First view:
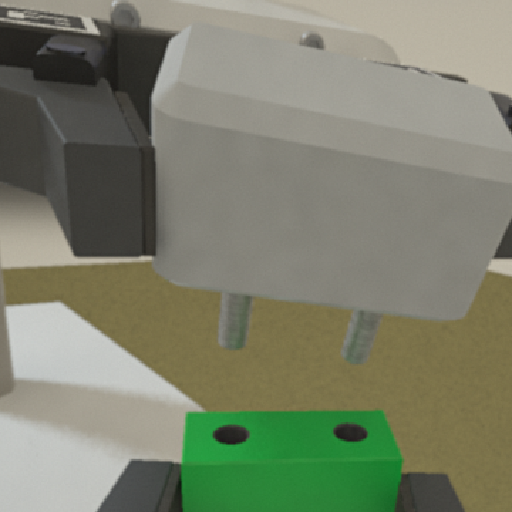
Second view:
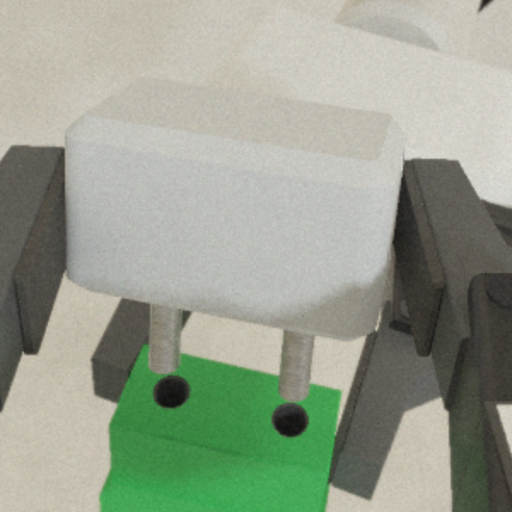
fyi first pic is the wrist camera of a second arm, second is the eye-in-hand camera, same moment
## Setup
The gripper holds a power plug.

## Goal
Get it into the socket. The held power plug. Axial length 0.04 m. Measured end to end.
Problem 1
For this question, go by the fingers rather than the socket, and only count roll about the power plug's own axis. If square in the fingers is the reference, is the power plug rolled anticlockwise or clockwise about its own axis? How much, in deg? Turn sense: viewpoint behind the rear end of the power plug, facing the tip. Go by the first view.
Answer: 15.7 degrees clockwise

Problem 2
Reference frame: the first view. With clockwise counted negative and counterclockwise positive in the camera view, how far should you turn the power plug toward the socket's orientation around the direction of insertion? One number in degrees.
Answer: +3.0°

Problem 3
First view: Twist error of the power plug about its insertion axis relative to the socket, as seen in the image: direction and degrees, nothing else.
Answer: clockwise 3.0°

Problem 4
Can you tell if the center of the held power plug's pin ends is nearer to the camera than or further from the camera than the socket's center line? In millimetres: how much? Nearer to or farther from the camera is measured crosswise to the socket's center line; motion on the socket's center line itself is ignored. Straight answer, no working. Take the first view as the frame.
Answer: 4 mm further

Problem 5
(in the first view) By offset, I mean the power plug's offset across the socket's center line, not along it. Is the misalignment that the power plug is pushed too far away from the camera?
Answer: Yes

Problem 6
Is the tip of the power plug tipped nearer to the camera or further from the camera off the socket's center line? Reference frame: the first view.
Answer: Further

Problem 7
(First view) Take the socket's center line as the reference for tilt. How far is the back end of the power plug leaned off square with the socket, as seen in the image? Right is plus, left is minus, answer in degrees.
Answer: 7.0°
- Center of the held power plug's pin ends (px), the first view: (294, 349)
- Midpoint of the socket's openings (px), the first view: (292, 433)
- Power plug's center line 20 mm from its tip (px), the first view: (318, 240)
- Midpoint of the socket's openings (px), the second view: (230, 405)
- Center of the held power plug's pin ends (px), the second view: (227, 379)
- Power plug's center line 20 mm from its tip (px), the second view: (236, 254)
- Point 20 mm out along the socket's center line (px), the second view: (239, 325)
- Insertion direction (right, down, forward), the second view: [-0.14, 0.81, 0.56]
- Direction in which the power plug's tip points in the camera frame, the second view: [-0.10, 0.95, 0.29]
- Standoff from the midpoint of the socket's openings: 13 mm
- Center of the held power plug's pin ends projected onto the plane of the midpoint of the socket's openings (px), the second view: (222, 429)
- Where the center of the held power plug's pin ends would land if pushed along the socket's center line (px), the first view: (290, 419)

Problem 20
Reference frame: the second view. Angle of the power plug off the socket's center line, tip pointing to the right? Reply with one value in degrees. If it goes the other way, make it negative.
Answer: 1.8
